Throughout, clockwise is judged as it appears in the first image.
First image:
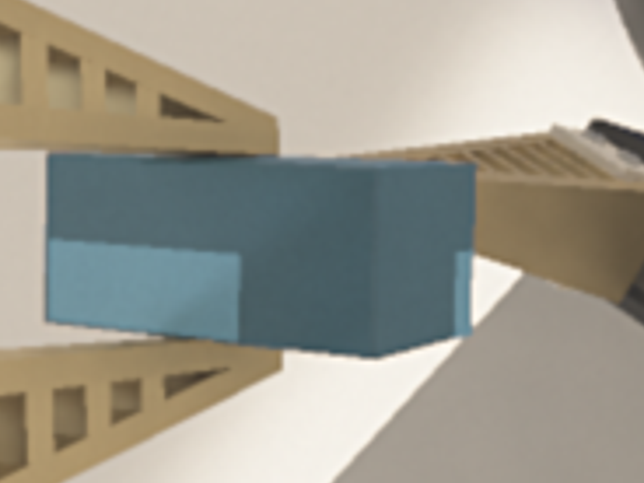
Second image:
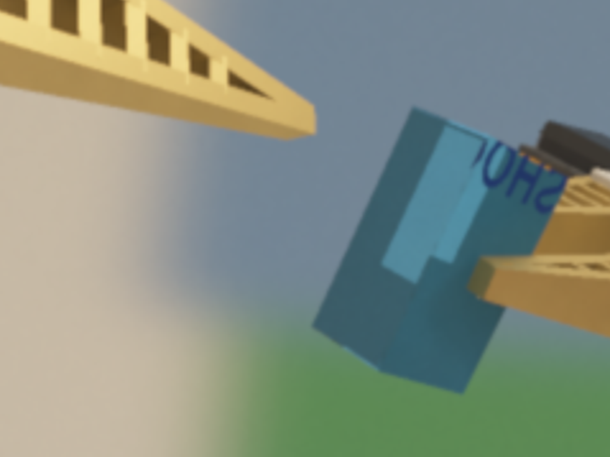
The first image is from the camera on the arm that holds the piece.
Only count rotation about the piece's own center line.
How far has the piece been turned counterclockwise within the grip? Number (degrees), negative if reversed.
-5
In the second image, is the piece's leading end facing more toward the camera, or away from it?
Toward
